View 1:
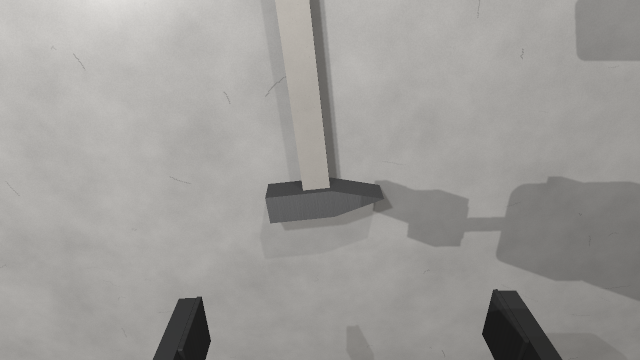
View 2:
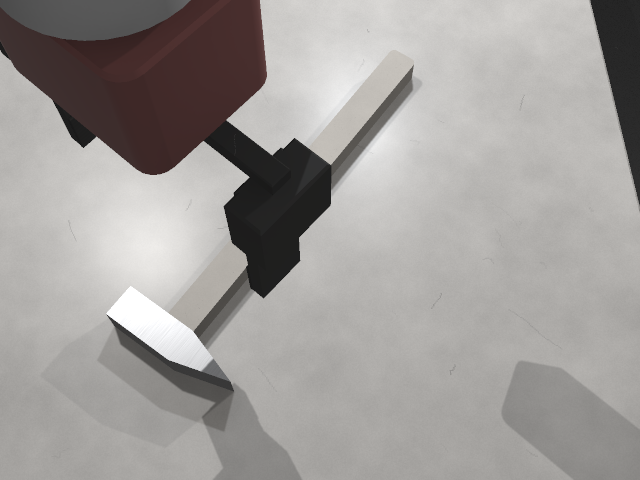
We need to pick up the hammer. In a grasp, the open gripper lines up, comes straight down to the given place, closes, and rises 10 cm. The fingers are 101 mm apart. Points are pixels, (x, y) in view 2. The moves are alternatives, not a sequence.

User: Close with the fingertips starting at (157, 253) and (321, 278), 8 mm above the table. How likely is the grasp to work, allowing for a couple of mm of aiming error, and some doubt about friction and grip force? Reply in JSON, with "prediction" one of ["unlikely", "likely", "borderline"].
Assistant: {"prediction": "likely"}

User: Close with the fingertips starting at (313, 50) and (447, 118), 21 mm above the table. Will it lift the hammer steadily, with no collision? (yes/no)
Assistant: no

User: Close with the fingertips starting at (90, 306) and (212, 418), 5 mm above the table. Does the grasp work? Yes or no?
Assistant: No

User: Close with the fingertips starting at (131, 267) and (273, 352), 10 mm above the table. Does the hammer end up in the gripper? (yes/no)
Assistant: yes

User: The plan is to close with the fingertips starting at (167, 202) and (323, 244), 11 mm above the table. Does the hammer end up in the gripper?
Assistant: Yes

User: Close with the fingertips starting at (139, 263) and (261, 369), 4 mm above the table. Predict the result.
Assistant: It's held firmly, and lifts cleanly.

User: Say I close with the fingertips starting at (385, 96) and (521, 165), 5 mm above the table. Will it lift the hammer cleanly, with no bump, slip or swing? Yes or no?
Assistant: No

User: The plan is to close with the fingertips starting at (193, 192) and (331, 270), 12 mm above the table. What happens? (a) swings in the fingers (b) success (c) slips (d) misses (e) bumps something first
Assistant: b

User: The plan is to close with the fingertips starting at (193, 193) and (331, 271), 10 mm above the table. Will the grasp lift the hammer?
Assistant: Yes
